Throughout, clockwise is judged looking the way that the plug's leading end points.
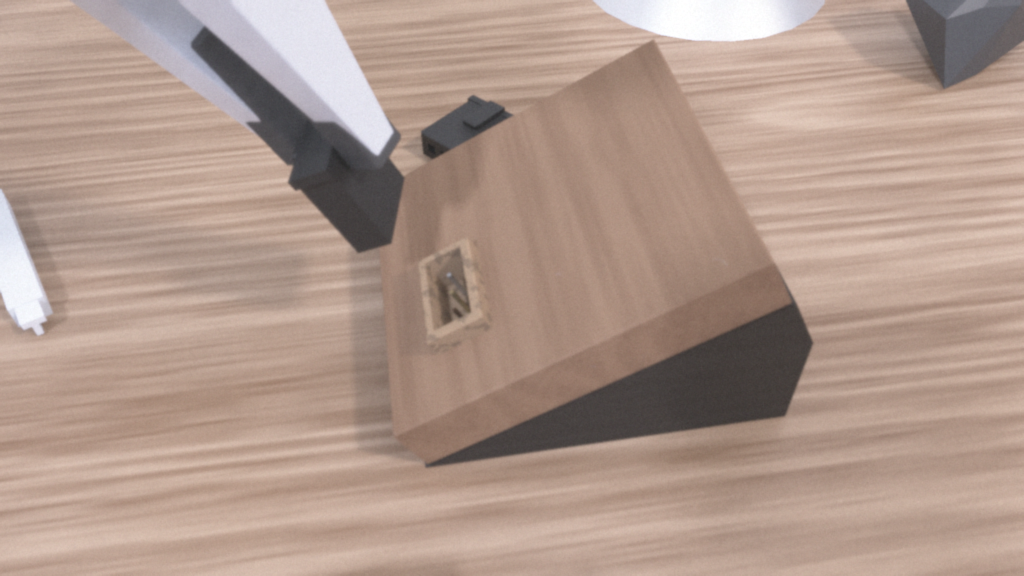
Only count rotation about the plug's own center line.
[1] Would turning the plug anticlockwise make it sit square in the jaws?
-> No
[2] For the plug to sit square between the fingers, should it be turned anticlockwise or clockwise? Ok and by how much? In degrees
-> Clockwise, 25 degrees
